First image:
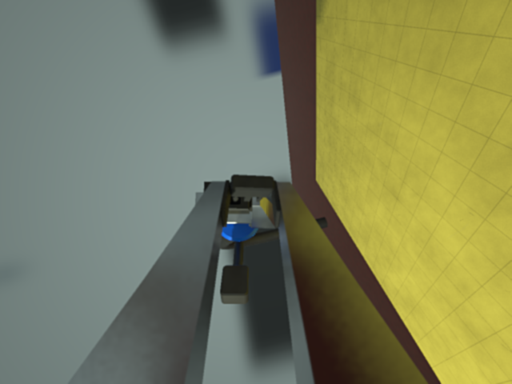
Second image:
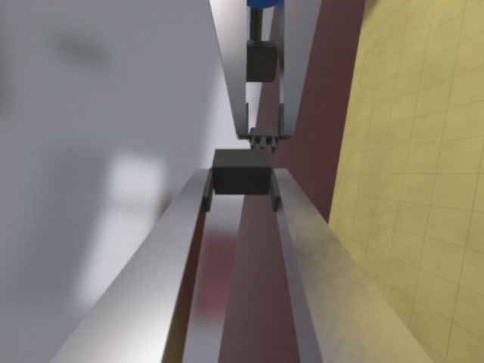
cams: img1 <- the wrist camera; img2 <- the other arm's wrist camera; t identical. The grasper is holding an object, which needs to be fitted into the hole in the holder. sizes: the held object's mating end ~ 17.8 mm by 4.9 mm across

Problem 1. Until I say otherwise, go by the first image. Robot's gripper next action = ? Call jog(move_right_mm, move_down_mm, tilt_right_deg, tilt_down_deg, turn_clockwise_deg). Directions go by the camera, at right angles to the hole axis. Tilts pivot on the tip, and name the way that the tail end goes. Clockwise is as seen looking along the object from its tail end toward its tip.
jog(-13.3, -0.1, -7, 3, 0)

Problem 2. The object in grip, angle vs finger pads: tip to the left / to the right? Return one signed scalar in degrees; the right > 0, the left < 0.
-7

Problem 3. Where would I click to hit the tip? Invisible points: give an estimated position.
(246, 197)

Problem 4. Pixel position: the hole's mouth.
(227, 200)

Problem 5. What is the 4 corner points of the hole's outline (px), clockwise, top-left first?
(213, 196), (241, 196), (240, 204), (213, 204)

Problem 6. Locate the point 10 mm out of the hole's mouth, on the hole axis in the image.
(225, 197)

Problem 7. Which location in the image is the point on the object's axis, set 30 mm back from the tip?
(252, 182)

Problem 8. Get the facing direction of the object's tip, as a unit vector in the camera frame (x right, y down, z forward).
[-0.14, 0.26, 0.96]

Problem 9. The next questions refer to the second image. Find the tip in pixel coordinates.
(262, 149)

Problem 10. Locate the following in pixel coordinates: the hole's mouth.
(242, 157)

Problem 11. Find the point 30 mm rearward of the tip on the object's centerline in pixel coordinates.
(263, 132)

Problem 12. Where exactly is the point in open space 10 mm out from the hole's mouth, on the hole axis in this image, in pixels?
(242, 149)

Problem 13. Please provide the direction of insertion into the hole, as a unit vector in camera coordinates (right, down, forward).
[0.00, 0.62, -0.79]

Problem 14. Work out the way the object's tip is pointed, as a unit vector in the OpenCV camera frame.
[-0.12, 0.57, -0.81]

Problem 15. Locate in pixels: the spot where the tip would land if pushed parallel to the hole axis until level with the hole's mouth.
(263, 157)

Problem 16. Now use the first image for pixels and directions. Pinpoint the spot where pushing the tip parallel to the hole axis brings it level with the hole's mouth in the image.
(246, 200)
